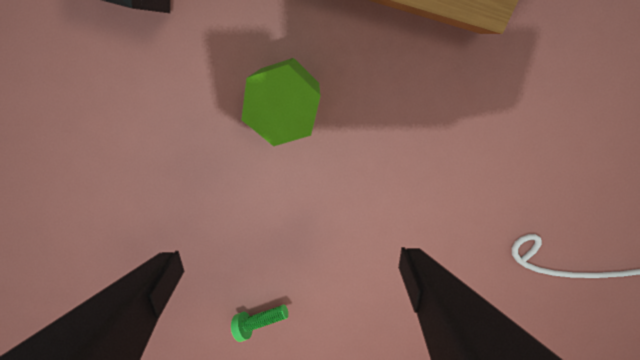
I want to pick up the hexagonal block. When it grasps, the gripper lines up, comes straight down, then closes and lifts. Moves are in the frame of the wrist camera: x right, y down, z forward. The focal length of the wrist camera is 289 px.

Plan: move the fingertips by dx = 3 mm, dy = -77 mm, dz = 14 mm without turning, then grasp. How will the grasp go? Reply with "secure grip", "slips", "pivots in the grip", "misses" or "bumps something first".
misses

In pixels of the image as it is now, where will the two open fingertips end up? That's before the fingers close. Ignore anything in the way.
(204, 72) and (397, 71)

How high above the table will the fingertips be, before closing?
48 mm

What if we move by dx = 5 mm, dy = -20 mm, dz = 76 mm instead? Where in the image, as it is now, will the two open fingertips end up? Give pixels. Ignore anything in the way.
(246, 196) and (375, 194)

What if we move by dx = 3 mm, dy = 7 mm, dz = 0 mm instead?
(190, 278) and (407, 274)

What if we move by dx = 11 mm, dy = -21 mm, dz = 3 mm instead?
(213, 203) and (425, 200)

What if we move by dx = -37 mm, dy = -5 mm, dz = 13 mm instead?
(108, 240) and (304, 237)

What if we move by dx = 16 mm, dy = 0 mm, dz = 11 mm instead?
(232, 253) and (429, 250)

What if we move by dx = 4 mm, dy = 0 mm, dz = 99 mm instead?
(253, 222) and (368, 220)

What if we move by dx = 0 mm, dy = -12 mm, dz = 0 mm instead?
(182, 228) and (399, 224)

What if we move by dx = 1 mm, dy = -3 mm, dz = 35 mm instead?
(217, 235) and (382, 232)
